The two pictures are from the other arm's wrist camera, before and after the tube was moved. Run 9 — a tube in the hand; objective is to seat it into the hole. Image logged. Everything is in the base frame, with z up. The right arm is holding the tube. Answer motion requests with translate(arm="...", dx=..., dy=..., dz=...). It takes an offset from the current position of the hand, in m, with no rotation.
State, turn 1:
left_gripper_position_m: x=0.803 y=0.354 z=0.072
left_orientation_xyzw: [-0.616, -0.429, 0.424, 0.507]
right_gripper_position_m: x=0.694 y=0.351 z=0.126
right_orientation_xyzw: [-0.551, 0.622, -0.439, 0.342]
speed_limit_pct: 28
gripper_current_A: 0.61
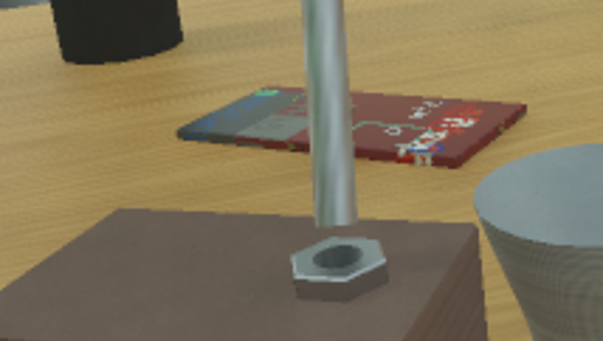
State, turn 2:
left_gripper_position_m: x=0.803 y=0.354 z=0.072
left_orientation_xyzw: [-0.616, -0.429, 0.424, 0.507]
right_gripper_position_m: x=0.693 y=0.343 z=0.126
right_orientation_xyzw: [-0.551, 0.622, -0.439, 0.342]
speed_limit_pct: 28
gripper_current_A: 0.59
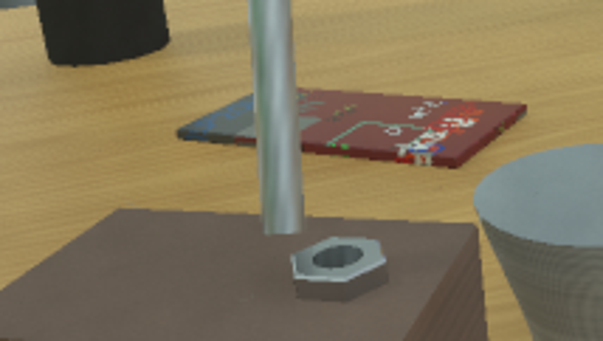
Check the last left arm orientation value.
[-0.616, -0.429, 0.424, 0.507]

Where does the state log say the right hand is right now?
x=0.693 y=0.343 z=0.126

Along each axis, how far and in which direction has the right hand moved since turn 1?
x=-0.001 y=-0.008 z=0.000

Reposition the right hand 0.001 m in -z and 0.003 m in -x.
translate(arm="right", dx=-0.003, dy=0.000, dz=-0.001)
